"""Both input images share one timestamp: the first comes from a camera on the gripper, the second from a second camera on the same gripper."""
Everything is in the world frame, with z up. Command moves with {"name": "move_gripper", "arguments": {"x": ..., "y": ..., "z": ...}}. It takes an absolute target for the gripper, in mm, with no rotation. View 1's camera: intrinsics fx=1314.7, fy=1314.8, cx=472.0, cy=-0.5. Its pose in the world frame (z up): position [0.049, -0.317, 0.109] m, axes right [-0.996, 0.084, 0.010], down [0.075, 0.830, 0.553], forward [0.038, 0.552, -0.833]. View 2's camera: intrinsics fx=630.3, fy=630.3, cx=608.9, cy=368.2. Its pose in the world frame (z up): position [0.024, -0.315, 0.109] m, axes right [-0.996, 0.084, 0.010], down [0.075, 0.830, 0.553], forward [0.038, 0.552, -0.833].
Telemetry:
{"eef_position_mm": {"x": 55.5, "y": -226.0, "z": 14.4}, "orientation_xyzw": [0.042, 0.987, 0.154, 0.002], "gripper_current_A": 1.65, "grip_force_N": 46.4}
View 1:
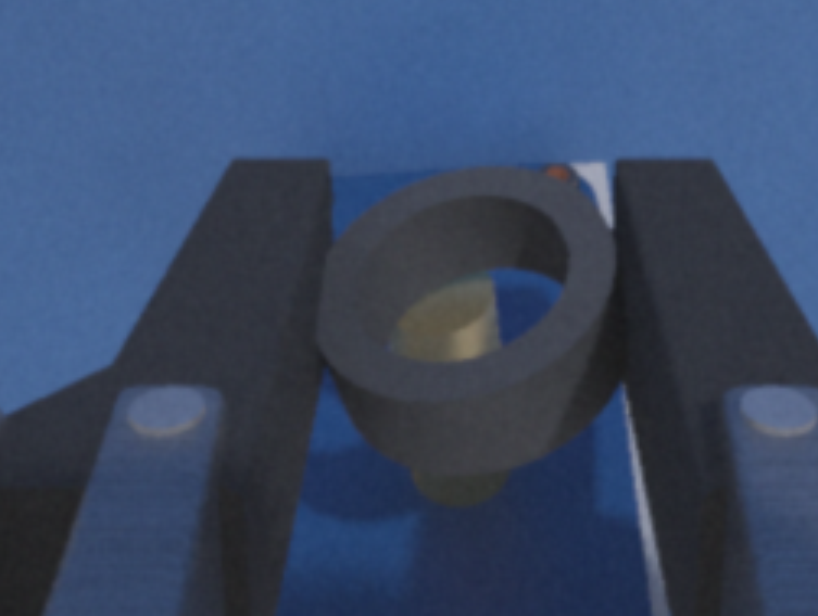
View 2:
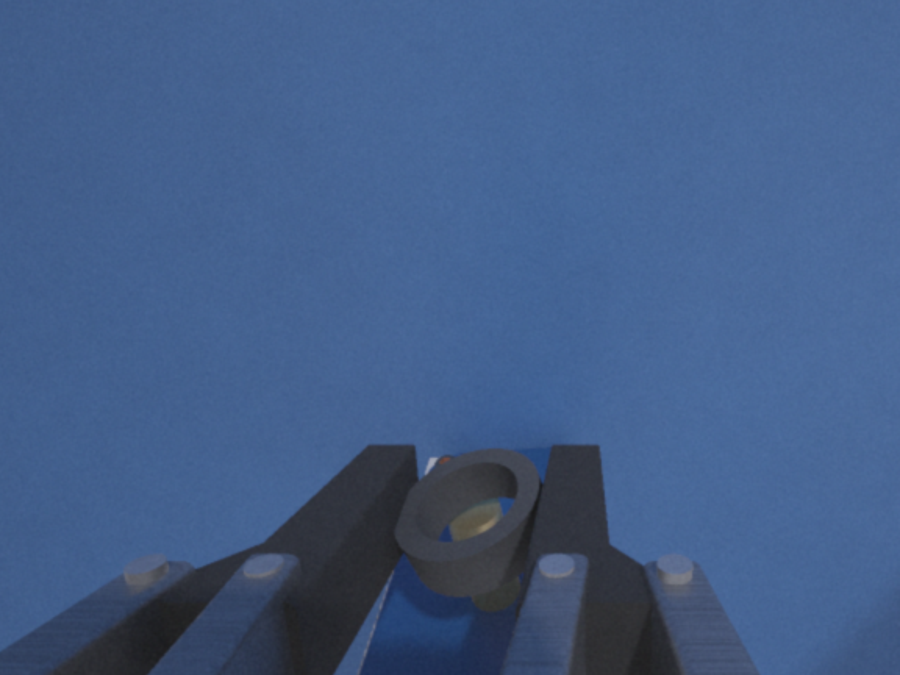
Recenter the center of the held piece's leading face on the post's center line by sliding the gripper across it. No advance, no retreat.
{"name": "move_gripper", "arguments": {"x": 60.4, "y": -226.0, "z": 3.8}}
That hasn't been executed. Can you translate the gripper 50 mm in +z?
{"name": "move_gripper", "arguments": {"x": 55.5, "y": -226.0, "z": 64.4}}
